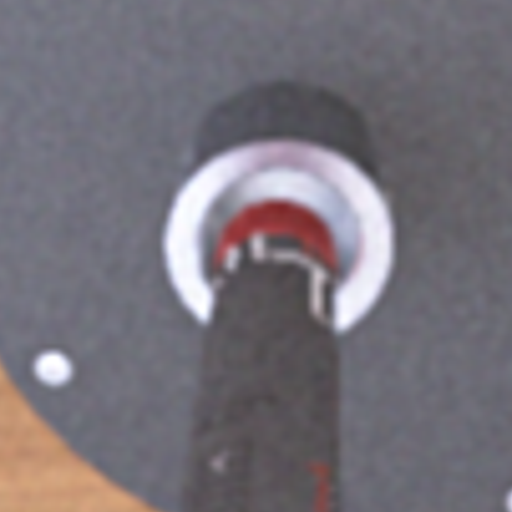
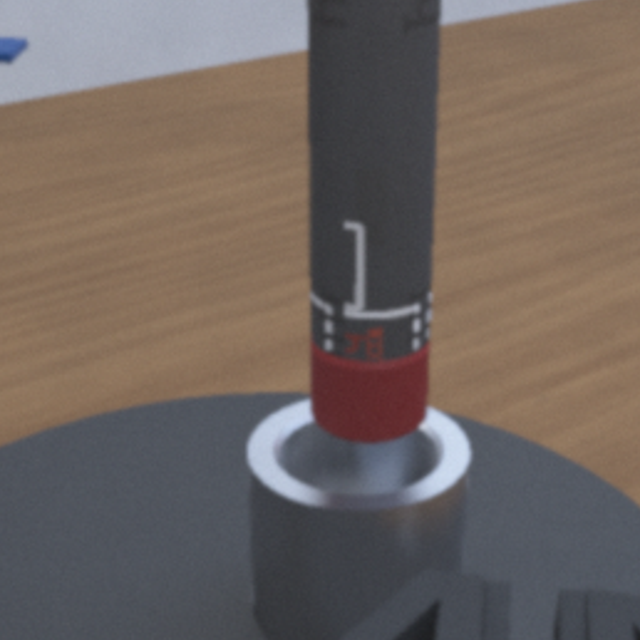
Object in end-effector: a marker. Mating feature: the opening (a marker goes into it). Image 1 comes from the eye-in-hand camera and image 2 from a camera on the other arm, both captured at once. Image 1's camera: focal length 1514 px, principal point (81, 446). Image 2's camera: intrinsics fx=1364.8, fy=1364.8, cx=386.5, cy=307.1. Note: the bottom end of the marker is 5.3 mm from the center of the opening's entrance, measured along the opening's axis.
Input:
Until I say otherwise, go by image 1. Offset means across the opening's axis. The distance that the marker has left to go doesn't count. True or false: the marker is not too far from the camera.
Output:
True
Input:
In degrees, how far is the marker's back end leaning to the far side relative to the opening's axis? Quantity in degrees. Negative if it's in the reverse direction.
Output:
0
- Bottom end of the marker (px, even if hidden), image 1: (276, 249)
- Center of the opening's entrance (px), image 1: (278, 248)
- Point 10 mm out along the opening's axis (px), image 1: (276, 282)
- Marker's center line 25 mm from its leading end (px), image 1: (270, 345)
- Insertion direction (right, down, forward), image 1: [0.14, -0.51, 0.85]
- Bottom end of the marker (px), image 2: (369, 417)
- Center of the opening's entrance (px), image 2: (358, 447)
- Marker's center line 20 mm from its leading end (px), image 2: (371, 265)
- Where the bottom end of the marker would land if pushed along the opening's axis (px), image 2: (368, 455)
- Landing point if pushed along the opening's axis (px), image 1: (277, 232)
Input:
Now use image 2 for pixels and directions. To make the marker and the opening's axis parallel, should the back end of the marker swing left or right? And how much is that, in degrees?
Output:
0°
